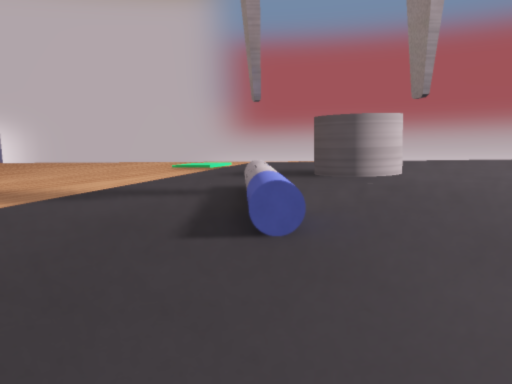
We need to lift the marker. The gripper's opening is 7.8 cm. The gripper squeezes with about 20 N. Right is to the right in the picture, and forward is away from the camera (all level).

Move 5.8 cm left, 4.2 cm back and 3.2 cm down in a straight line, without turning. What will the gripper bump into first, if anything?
Nothing
